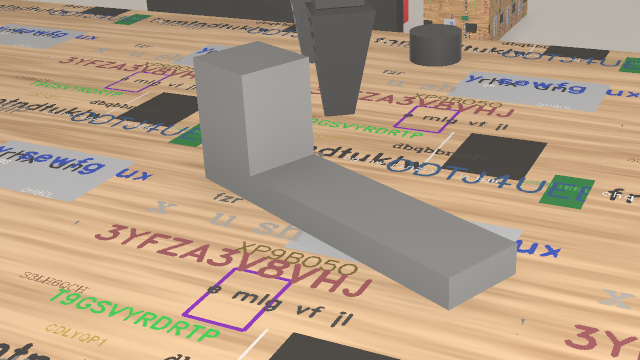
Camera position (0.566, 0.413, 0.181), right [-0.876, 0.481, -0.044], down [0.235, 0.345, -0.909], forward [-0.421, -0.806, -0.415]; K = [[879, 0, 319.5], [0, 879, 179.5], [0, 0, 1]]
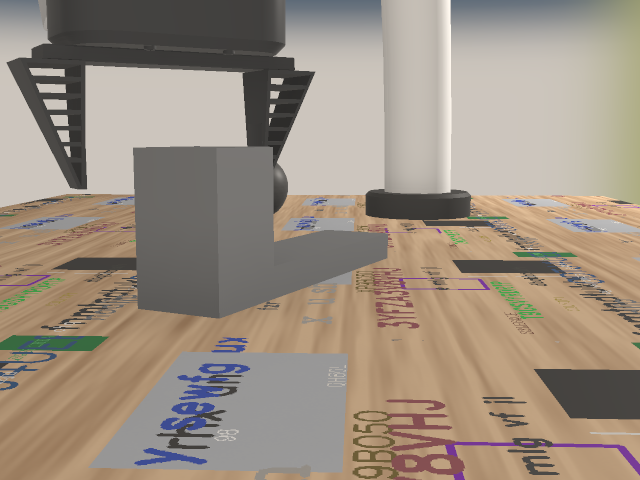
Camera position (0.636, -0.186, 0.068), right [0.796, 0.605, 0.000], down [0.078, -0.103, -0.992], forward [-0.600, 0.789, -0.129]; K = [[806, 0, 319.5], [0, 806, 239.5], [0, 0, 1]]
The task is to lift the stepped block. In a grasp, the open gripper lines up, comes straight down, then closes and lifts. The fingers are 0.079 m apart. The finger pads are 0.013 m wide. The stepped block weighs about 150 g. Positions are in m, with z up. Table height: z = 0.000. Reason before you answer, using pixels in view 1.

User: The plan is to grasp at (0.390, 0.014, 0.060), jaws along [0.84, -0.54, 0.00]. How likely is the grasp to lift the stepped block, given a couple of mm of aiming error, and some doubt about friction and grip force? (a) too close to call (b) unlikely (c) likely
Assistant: Open fingertips: (179, 47) and (333, 43)
Their height above the table: 0.060 m
Way in: clear.
The fingers overlap it by 0.004 m from their tips.
They only catch its edge, so the first finger pushes it aside.
Answer: b
